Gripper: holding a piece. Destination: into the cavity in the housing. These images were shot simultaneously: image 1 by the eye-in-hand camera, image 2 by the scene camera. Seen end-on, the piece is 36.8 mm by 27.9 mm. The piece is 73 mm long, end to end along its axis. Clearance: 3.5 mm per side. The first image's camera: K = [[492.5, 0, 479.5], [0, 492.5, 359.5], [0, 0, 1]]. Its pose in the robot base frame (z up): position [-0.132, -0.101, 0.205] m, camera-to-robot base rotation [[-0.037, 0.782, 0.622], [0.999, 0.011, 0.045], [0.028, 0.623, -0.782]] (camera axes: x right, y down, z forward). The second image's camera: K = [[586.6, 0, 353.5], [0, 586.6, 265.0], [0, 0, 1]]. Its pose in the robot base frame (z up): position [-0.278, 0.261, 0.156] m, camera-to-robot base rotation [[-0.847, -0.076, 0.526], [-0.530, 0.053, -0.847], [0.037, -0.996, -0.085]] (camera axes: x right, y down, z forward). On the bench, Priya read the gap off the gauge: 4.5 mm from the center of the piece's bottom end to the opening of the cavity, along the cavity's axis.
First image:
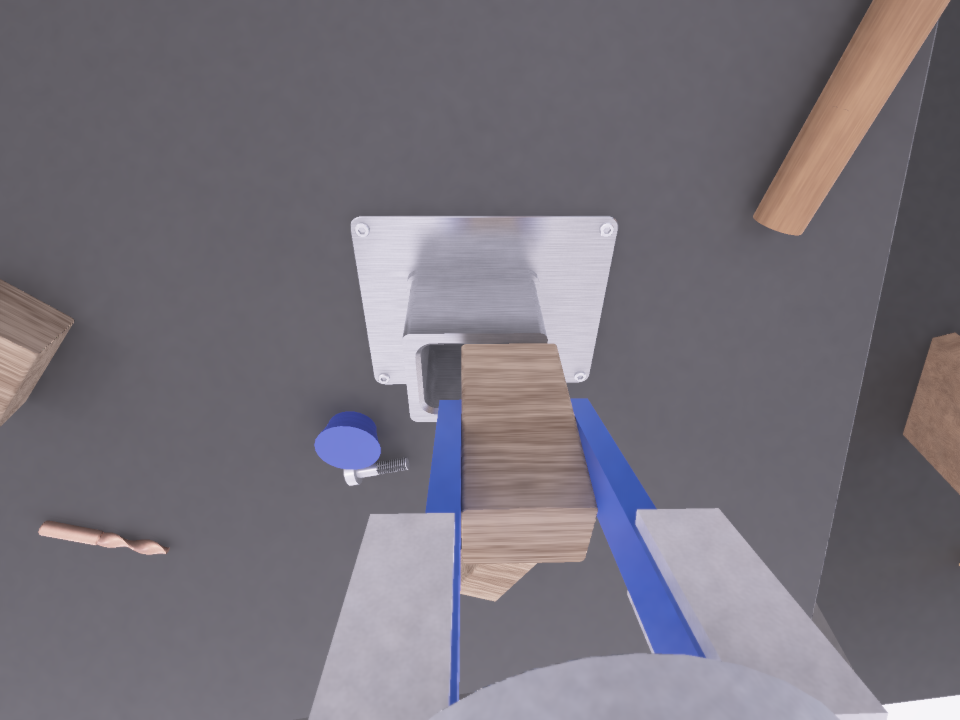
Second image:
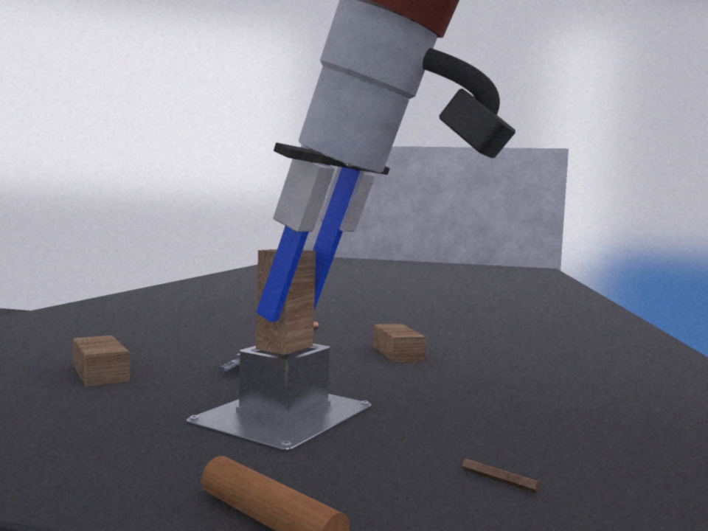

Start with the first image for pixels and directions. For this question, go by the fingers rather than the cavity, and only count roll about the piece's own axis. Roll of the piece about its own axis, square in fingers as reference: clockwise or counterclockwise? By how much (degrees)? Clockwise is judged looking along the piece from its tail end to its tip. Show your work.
Across its tip, its midline runs from (461, 371) to (553, 370)
Square in the fingers, that would run from (461, 371) to (553, 370)
So it's rolled about 0°
=> 0°

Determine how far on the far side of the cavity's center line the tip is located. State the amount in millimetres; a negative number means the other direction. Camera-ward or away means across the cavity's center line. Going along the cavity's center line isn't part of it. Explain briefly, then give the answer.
The first image: tip at (507, 371), cavity at (474, 380)
The second image: tip at (284, 347), cavity at (286, 348)
Let g be the gap along the axis, d the offset away from the first image's camera, and s the offset to the right in the first image
s ≈ 13.6 mm
In the first image it looks -3.2 mm out along the axis: 0.66 g + 0.75 d - 0.04 s = -3.2
In the second image it looks 0.9 mm out along the axis: 0.97 g + 0.12 d - 0.19 s = 0.9
Solving: g = 4.5 mm, d = -7.5 mm
=> -7.5

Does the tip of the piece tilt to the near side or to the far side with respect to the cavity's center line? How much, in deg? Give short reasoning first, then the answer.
If it were straight, the piece would be seen about 40° from end-on
It's seen about 40° from end-on
Its tail end leans 40 - 40 = 0°
=> 0°

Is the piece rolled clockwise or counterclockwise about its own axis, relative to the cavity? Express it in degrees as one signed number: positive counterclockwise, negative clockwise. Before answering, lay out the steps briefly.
Across its tip, its midline runs from (461, 371) to (553, 370)
Matched to the cavity, that would run from (461, 371) to (553, 370)
So it's rolled about 0°
=> 0

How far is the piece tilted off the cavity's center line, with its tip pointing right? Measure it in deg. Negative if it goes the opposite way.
0
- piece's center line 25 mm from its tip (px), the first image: (512, 416)
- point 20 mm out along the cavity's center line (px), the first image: (476, 414)
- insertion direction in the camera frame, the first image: [-0.03, -0.62, 0.78]
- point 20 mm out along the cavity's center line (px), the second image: (286, 323)
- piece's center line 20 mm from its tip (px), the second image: (285, 321)
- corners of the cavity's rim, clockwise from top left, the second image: (250, 350), (285, 340), (320, 347), (287, 357)
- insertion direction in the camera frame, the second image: [-0.04, 1.00, 0.08]
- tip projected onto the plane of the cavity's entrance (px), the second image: (284, 353)
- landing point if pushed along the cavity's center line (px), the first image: (507, 364)
